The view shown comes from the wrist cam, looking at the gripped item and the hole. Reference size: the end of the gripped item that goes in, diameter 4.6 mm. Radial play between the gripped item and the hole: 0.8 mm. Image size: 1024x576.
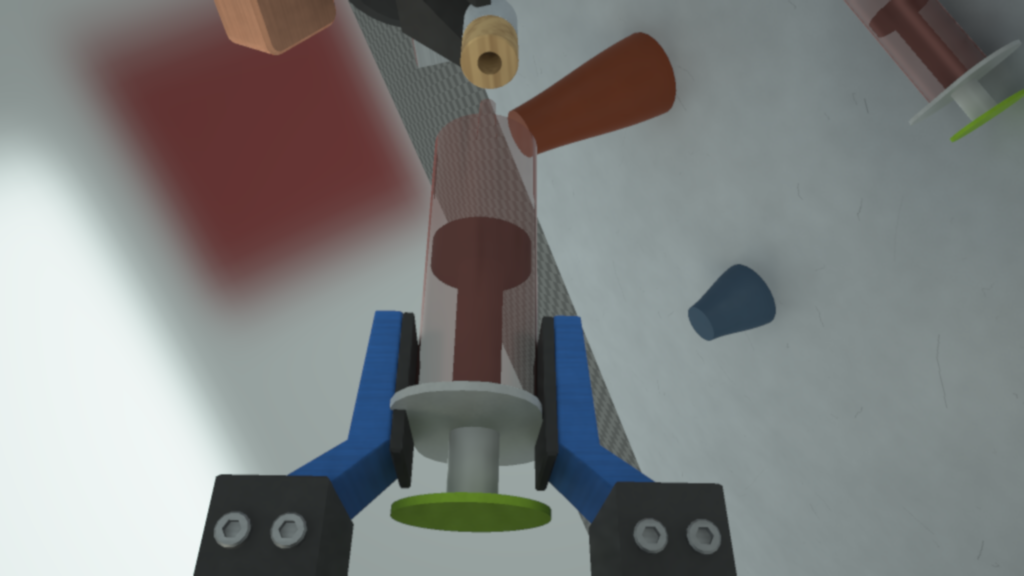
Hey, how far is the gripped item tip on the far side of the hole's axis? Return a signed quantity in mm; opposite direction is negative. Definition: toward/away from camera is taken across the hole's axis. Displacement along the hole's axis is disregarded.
1.9

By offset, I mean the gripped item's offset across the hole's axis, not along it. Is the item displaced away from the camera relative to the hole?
Yes

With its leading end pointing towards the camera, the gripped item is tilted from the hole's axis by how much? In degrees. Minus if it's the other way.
17

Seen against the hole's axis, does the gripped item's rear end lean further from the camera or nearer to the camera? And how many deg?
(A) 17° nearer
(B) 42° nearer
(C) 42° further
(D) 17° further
D
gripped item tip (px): x=487, y=104
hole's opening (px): x=489, y=63
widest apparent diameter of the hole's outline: 25 px
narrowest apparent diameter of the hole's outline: 23 px
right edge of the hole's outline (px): x=502, y=63
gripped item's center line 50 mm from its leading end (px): x=480, y=287
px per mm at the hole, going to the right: 3.9
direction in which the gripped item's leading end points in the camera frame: [0.01, -0.88, 0.48]

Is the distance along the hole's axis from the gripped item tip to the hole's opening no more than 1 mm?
no
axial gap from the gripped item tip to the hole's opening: 16.7 mm
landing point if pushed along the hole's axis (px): x=488, y=70
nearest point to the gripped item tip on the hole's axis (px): x=488, y=96
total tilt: 17°
